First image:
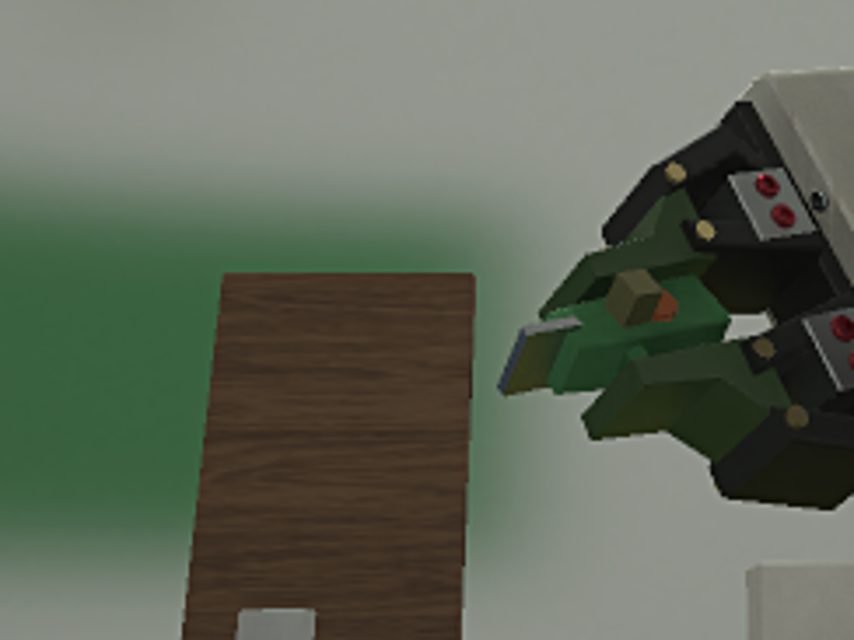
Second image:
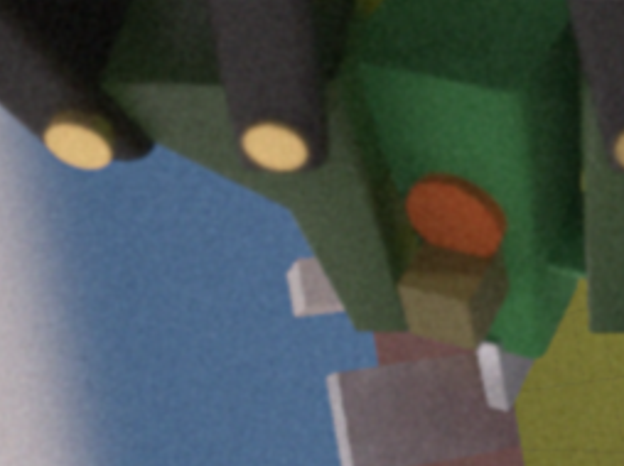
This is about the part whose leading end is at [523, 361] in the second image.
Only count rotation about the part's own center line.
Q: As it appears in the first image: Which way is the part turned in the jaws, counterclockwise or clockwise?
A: counterclockwise
